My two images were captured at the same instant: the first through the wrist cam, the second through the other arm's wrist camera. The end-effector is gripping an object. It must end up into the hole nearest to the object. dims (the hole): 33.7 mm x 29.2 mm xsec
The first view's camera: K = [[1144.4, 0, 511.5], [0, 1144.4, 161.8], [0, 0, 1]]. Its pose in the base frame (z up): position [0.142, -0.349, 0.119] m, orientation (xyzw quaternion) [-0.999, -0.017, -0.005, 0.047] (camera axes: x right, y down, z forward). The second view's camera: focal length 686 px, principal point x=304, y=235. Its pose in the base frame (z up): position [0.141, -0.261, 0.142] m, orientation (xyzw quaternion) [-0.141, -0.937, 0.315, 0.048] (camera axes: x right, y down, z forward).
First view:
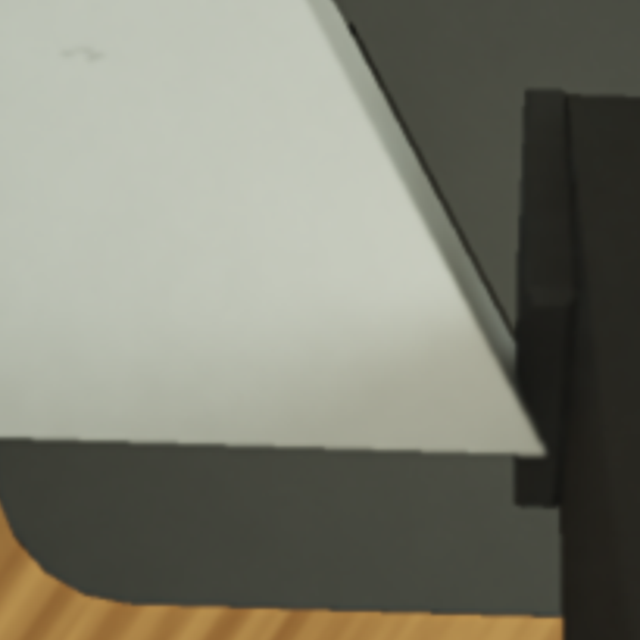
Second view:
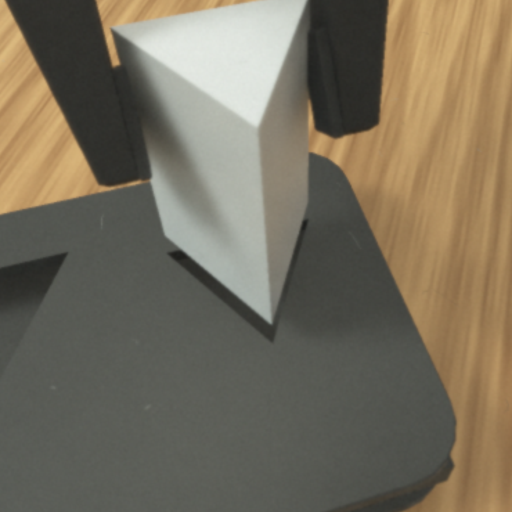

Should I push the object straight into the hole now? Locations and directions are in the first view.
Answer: Yes. It's lined up and straight, so push it straight in.
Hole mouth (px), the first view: x=341, y=235
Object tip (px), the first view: x=328, y=232
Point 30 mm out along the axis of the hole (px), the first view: x=276, y=221
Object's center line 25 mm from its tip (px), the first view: x=268, y=218
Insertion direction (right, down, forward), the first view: [-0.01, 0.09, 1.00]
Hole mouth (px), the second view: x=249, y=269
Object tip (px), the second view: x=248, y=251
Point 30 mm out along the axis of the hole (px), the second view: x=239, y=178
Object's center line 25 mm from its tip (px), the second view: x=239, y=172
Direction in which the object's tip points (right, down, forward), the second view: [0.00, 0.60, 0.80]
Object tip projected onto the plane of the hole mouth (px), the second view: x=250, y=268
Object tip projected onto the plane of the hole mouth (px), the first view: x=339, y=235
